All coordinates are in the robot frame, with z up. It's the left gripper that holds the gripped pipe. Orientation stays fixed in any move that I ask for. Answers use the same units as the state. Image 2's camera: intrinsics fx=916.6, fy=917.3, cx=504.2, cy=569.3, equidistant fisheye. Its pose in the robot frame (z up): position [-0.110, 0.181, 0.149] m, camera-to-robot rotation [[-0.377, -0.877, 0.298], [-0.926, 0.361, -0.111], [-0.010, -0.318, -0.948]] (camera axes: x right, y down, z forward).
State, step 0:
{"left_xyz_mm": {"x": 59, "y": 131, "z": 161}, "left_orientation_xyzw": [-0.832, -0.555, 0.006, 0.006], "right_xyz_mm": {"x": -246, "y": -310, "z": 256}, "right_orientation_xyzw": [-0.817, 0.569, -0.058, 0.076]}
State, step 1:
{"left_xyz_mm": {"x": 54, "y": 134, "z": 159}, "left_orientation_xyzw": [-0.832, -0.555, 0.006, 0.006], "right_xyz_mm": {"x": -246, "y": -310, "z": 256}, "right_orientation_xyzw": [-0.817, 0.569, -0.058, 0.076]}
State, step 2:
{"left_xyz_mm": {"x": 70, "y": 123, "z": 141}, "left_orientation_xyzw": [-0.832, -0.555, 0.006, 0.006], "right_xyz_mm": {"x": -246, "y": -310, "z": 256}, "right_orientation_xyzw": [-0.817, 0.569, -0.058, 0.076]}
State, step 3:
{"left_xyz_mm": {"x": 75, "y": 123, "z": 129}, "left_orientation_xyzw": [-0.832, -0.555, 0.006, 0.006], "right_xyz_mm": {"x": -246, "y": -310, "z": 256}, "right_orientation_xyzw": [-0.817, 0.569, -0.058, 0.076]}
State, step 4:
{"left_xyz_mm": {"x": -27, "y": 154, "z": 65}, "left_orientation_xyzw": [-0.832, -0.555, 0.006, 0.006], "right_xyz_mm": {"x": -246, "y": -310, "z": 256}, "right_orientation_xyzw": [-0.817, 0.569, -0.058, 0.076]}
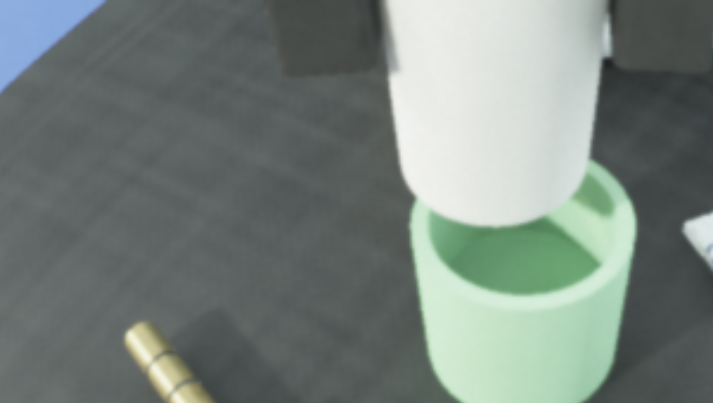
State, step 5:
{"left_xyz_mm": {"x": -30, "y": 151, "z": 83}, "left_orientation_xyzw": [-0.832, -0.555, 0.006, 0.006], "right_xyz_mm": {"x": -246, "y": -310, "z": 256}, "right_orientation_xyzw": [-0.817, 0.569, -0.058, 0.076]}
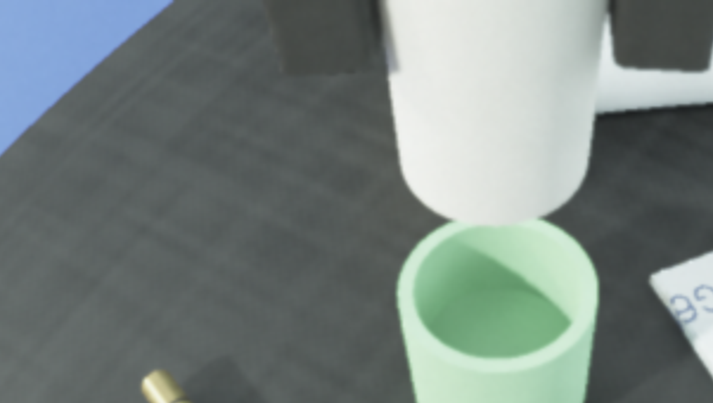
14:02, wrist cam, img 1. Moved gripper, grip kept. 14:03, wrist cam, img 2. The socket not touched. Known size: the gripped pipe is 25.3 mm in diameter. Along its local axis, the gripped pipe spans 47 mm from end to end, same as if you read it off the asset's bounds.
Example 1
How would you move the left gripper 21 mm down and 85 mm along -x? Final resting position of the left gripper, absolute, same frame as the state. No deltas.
{"x": -115, "y": 151, "z": 62}
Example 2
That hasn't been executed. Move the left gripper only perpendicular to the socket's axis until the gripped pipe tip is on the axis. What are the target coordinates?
{"x": -34, "y": 153, "z": 83}
